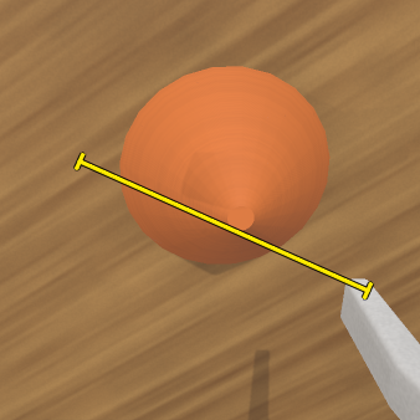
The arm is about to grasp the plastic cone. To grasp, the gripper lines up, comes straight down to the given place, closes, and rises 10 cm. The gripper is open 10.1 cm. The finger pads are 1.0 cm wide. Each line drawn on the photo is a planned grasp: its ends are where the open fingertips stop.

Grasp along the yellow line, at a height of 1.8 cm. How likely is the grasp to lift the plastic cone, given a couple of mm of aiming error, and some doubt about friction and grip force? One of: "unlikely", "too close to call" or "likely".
unlikely
